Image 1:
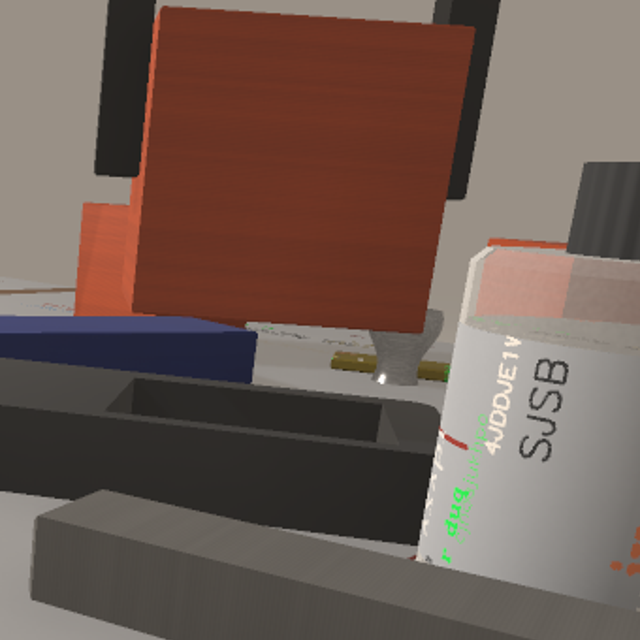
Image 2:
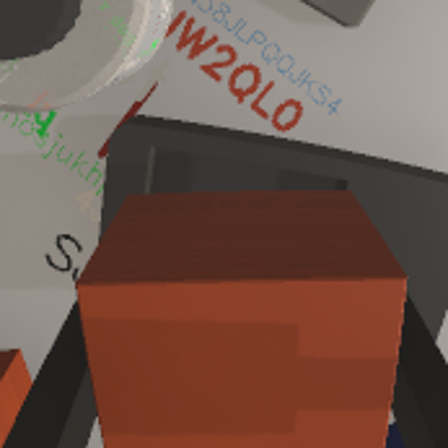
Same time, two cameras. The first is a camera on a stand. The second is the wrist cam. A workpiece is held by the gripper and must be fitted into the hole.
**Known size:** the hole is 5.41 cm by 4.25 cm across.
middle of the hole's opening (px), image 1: [252, 407]
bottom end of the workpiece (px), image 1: [257, 311]
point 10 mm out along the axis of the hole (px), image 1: [258, 358]
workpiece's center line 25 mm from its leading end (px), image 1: [274, 181]
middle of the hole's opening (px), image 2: [237, 236]
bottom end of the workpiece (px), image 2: [241, 271]
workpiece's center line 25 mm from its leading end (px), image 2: [241, 317]
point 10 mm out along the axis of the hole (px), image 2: [237, 249]
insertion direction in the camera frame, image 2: [-0.02, -0.46, 0.89]
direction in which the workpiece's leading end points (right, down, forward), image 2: [-0.02, -0.46, 0.89]
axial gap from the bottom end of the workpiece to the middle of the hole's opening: 19.1 mm
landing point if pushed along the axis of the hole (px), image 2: [240, 243]
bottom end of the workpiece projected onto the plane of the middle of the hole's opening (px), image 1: [245, 405]
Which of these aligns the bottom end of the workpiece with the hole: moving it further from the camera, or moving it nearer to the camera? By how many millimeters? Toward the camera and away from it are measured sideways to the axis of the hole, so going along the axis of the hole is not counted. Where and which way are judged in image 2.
2.3 mm nearer
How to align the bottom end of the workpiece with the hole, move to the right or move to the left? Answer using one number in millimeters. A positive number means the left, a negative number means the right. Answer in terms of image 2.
0.9
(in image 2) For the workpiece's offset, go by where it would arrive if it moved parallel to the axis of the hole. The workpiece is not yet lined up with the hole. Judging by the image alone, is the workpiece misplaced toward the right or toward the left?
Toward the right
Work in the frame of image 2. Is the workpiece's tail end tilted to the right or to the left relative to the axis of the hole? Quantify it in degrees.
0.0 deg
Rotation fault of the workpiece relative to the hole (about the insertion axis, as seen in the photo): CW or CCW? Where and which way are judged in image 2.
CCW
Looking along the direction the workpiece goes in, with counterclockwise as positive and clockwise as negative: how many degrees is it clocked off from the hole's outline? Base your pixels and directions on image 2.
11.2°
